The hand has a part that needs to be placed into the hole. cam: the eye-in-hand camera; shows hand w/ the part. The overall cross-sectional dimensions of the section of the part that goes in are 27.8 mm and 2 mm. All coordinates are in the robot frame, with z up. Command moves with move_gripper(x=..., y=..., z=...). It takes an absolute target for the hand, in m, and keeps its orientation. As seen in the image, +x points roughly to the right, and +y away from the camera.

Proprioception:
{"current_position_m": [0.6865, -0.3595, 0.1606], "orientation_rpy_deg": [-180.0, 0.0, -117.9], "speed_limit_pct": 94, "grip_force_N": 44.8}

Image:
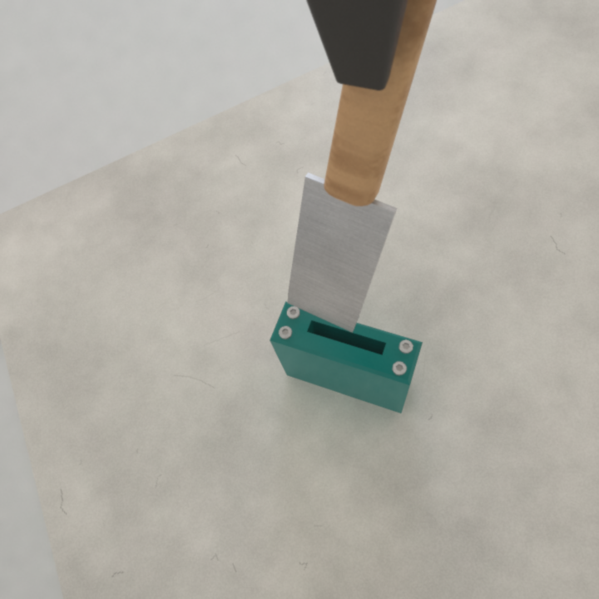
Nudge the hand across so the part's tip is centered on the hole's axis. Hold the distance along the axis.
move_gripper(x=0.6951, y=-0.3657, z=0.1606)
